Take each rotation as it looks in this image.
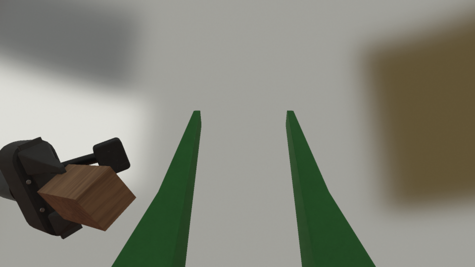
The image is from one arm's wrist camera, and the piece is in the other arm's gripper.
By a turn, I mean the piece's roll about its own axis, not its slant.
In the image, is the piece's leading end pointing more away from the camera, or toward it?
Toward
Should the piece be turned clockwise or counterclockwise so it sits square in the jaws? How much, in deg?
17° clockwise
